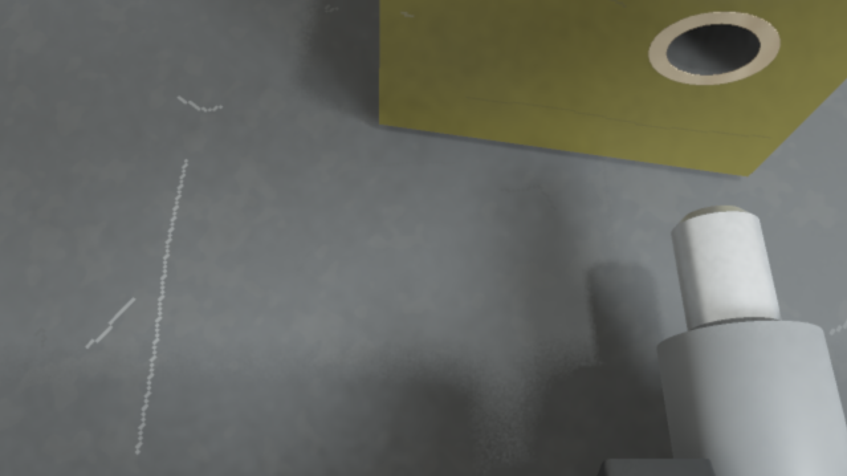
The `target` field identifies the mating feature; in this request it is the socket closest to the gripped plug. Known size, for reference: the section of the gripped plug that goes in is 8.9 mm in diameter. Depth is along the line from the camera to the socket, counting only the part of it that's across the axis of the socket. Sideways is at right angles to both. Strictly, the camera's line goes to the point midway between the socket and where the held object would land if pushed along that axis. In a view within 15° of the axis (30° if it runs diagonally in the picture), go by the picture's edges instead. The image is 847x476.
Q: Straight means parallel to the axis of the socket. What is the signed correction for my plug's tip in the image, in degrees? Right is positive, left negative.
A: 9.6°

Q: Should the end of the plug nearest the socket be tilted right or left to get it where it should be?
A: right

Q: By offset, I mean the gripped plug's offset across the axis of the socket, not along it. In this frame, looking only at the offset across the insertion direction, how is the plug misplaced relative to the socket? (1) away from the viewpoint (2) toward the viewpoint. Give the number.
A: 1

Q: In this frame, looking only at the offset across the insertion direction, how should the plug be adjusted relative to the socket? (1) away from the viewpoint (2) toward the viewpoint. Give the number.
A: 2

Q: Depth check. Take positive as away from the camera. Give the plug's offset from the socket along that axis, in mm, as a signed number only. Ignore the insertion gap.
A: +7.3
